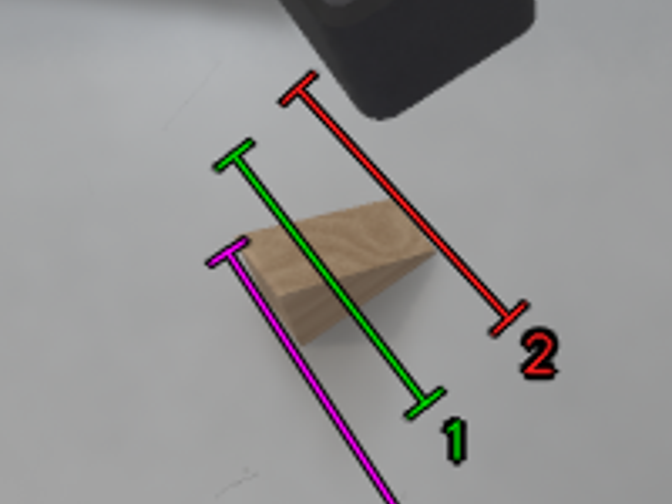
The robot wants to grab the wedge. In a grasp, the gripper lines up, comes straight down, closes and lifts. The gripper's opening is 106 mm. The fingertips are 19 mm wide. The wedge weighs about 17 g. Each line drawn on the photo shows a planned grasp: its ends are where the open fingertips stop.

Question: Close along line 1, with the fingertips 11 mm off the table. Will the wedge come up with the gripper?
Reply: Yes.
